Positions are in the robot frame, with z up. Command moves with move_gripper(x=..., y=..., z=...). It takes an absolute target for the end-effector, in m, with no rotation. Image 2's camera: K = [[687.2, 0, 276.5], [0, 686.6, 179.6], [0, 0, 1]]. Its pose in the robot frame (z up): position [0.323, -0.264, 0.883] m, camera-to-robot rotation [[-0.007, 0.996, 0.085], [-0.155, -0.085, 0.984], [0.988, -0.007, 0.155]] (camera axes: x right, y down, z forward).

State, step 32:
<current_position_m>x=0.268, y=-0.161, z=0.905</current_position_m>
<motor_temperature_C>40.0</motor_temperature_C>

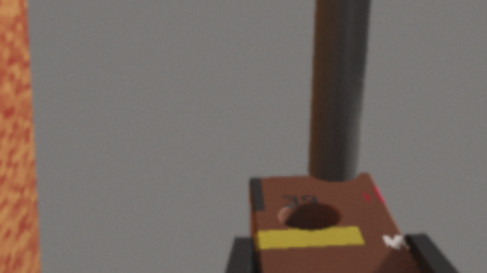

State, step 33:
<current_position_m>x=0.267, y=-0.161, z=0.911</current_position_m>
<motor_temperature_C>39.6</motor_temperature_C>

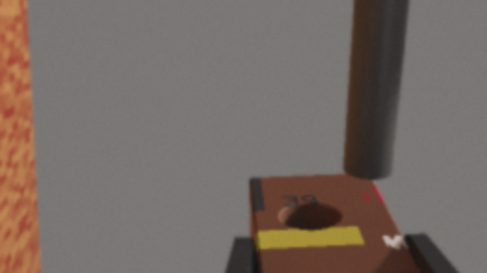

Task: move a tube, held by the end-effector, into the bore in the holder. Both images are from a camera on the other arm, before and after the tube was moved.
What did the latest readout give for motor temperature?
39.6 C
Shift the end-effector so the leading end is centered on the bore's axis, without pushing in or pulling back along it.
move_gripper(x=0.266, y=-0.157, z=0.901)
